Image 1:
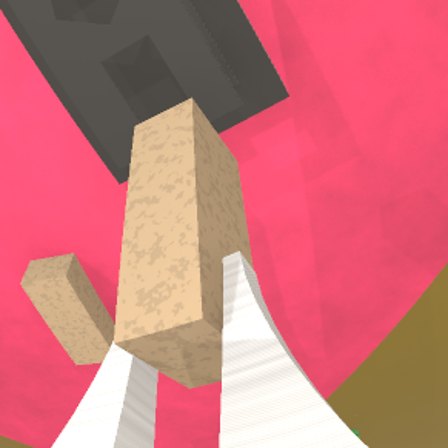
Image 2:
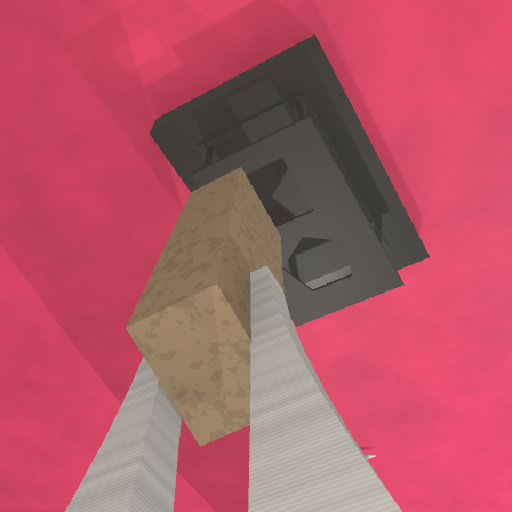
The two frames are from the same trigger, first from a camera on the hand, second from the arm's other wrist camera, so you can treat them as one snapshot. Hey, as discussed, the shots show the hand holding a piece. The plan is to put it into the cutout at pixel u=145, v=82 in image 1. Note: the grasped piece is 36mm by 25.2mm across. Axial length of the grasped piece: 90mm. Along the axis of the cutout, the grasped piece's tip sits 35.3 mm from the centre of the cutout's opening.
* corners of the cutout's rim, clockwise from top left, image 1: (100, 62), (148, 34), (190, 102), (143, 127)
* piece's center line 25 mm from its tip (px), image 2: (230, 241)
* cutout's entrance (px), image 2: (276, 194)
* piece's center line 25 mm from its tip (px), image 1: (188, 189)
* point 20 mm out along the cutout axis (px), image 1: (139, 98)
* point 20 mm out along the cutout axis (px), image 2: (278, 218)
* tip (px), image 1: (187, 144)
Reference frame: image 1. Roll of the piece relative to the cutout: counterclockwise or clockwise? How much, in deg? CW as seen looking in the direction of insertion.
0 degrees
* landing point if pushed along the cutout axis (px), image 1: (189, 110)
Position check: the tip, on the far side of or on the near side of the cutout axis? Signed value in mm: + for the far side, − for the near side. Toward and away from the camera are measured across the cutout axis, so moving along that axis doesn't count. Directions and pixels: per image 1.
9
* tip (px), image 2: (235, 214)
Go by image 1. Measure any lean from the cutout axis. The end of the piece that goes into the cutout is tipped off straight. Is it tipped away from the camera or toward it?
toward
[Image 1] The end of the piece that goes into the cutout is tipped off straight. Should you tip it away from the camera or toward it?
away
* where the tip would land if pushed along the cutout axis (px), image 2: (238, 172)
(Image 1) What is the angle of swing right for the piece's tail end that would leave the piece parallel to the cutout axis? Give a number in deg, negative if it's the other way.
-5
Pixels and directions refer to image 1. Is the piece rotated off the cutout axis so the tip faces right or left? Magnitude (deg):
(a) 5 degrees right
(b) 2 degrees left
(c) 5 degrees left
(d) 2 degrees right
c
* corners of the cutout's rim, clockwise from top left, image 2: (237, 178), (281, 157), (314, 210), (271, 229)
